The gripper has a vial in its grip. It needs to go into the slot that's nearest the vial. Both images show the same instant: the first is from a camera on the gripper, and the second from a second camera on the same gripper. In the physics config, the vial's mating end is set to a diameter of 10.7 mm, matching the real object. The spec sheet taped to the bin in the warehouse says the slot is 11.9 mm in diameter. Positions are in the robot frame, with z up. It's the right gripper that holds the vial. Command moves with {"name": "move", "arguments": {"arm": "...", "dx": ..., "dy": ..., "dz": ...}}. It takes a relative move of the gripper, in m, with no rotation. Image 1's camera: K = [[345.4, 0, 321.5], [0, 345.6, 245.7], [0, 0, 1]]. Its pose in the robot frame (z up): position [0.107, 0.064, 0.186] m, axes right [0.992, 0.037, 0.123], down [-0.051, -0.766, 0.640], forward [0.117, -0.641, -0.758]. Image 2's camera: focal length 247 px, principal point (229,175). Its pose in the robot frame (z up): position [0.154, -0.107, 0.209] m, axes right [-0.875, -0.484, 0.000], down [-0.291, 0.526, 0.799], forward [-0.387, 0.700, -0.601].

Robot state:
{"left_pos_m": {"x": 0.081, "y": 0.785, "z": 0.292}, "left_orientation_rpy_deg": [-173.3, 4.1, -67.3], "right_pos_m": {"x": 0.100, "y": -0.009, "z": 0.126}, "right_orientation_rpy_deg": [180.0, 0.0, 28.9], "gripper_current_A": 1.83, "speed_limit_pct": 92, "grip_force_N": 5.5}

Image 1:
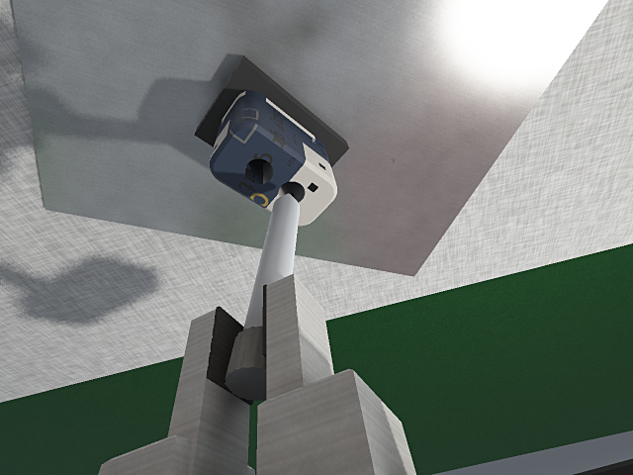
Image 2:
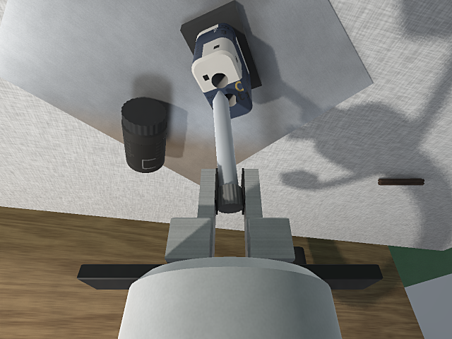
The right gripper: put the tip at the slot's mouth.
{"name": "move", "arguments": {"arm": "right", "dx": 0.002, "dy": -0.003, "dz": -0.008}}
